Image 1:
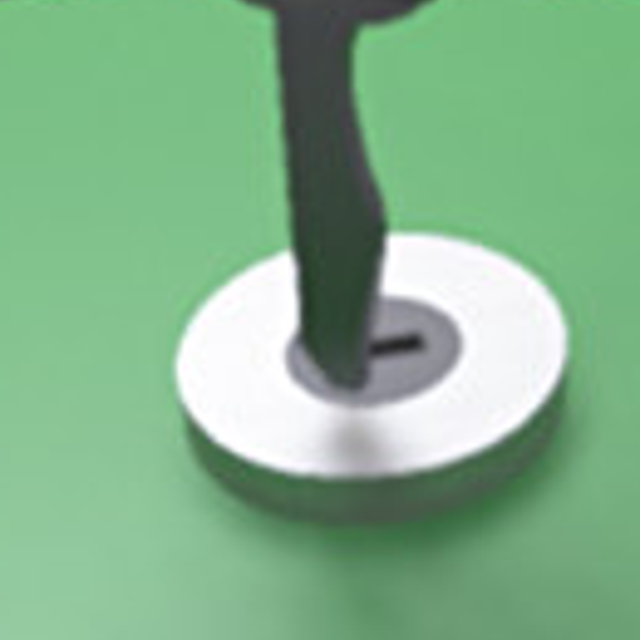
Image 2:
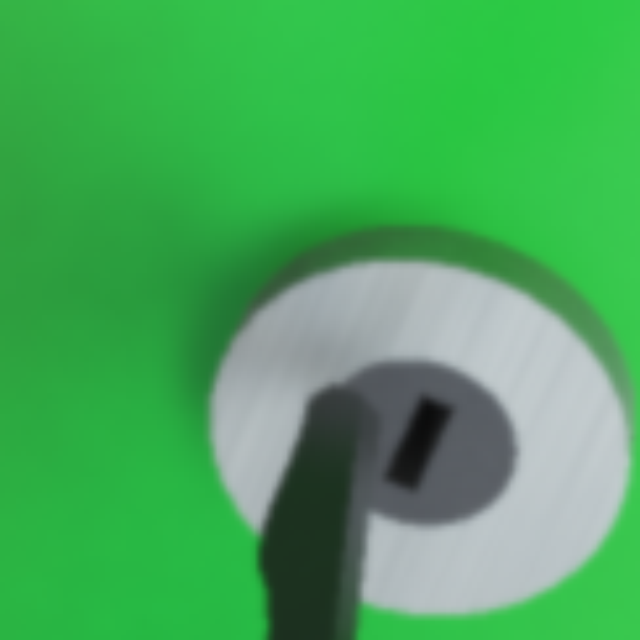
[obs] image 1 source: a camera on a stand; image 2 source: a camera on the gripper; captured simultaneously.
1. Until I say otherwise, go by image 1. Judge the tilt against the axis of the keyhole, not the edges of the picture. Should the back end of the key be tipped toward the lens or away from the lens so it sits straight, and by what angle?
Toward the lens, 7.1°

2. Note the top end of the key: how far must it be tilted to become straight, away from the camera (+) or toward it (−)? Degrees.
-7.1°

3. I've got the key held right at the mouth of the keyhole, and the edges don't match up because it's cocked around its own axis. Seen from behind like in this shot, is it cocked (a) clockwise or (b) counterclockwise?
a

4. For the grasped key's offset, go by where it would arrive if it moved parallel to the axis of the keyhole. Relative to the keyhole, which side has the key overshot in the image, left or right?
Left

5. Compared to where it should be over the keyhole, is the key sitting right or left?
left

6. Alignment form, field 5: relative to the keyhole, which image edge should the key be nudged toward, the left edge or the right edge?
Right edge

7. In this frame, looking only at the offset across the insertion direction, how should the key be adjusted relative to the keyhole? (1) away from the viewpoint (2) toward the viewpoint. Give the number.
1

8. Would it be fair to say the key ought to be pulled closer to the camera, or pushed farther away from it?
pushed

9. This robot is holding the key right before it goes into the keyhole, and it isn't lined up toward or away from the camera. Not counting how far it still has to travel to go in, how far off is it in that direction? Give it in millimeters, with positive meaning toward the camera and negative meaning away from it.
+7 mm
